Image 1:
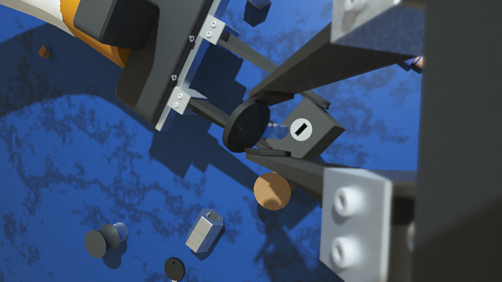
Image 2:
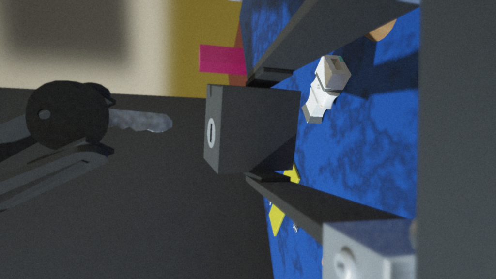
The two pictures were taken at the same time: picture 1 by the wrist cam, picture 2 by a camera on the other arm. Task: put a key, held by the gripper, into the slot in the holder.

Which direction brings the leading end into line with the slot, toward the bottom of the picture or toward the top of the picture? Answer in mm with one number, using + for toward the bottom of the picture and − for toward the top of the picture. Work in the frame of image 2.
4.0
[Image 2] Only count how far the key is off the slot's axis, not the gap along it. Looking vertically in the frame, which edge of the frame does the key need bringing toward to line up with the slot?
The bottom edge
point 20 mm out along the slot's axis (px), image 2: [168, 132]
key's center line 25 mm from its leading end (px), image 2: [111, 119]
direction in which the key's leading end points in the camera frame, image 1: [0.57, 0.04, 0.82]
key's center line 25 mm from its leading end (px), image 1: [263, 129]
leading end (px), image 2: [171, 124]
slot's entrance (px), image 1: [301, 129]
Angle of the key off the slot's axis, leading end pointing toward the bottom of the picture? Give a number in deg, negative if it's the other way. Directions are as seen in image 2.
4
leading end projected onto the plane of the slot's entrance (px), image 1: [296, 133]
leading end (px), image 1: [286, 132]
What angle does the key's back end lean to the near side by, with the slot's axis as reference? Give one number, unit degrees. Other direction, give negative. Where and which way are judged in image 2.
7
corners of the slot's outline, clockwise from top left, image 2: [210, 123], [212, 124], [211, 143], [209, 141]
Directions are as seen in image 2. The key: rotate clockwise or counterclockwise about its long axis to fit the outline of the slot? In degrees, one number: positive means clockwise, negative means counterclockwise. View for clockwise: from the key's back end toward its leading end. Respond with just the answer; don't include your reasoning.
14
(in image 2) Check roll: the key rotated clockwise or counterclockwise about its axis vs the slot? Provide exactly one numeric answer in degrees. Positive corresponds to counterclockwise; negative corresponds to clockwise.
14
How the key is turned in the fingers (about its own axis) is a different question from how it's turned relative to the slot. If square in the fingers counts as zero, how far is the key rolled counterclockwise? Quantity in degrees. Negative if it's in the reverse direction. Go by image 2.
-28
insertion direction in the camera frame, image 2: [0.93, -0.01, 0.38]
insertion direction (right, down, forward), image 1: [0.46, 0.03, 0.89]
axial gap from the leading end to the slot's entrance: 18.8 mm
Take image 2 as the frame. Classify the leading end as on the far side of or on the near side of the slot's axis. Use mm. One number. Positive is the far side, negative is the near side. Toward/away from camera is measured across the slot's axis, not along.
-1.0
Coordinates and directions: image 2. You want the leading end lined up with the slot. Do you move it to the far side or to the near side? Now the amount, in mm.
far side, 1.0 mm
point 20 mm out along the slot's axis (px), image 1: [290, 127]
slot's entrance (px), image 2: [211, 133]
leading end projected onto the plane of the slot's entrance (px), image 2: [211, 124]
